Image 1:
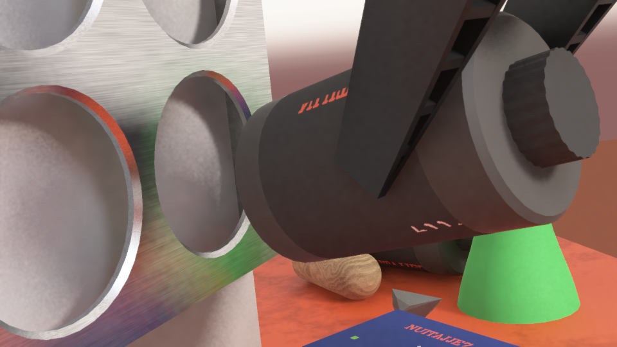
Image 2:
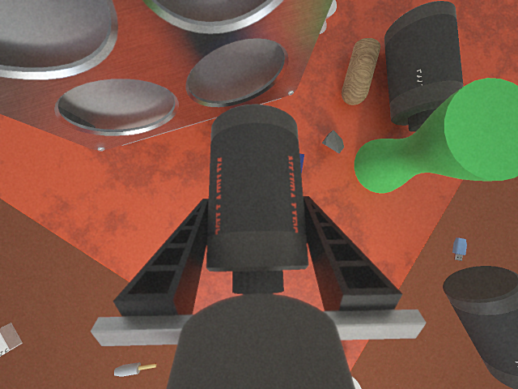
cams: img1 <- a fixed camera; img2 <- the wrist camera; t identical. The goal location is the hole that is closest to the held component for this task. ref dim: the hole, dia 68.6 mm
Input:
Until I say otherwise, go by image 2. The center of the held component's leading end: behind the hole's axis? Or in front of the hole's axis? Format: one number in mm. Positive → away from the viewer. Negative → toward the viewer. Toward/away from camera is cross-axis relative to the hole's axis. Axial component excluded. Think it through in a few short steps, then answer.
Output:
Image 2: leading end at [254, 130], hole at [238, 79]
Image 1: leading end at [296, 180], hole at [213, 164]
Let g be the gap along the axis, d the offset away from image 2's camera, and s the offset to the right in image 2
s ≈ -0.2 mm
In image 2 it looks 34.2 mm out along the axis: 0.87 g + 0.49 d = 34.2
In image 1 it looks 7.1 mm across the axis (down is positive): 0.96 d - 0.28 s = 7.1
Solving: g = 35.2 mm, d = 7.3 mm
Answer: +7.3
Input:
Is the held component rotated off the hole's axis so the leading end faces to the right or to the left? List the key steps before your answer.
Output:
Leading end at [254, 130]
50 mm back along its center line: [255, 197]
If it were straight, that would be at [275, 197]
The difference has a component of 18.2 px to the left
At about 1.46 px/mm, that's 18.2 / 1.46 = 12.5 mm
Its back end leans asin(12.5 / 50) = 14° that way, so its leading end points to the right
Answer: right
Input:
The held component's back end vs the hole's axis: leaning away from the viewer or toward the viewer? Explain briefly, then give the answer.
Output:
If it were straight, the held component would be seen about 72° from end-on
It's seen about 57° from end-on
Its back end leans 72 - 57 = 15° toward the viewer, so its leading end points away from the viewer
Answer: toward
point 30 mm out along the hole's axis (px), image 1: [281, 162]
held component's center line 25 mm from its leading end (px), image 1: [346, 166]
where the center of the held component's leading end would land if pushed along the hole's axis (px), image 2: [239, 85]
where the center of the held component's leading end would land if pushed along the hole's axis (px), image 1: [216, 182]
